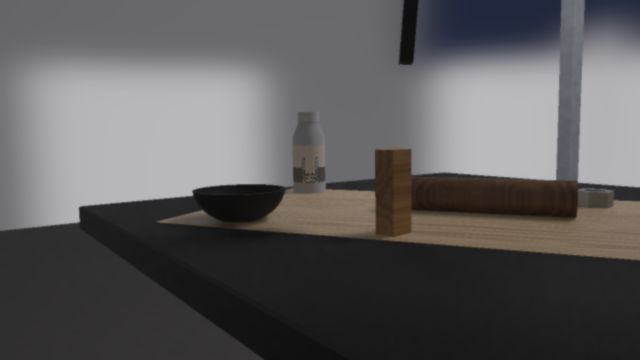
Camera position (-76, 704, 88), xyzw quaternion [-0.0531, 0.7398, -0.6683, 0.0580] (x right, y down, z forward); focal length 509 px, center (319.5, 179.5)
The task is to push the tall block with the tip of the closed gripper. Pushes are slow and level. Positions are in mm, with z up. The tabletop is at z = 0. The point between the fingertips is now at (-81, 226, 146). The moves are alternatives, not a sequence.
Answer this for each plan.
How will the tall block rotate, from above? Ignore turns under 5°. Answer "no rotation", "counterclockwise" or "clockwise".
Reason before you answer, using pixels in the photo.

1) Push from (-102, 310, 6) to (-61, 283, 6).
Center of mass: (393, 191)
Path: (434, 233) to (381, 226)
Looking along the push, its line passes 8 mm left of the center of mass.
Pushing on the left turns it clockwise.
Answer: clockwise

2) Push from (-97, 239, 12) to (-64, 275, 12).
Center of mass: (393, 191)
Path: (423, 211) to (385, 217)
Looking along the push, its line passes 8 mm right of the center of mass.
Pushing on the right turns it counterclockwise.
Answer: counterclockwise
